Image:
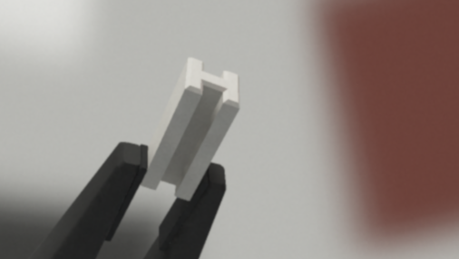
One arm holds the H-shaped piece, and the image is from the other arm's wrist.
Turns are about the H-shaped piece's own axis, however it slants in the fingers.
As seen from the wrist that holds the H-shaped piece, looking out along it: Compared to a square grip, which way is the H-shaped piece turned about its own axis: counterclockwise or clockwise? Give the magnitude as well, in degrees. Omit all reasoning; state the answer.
7.4° counterclockwise
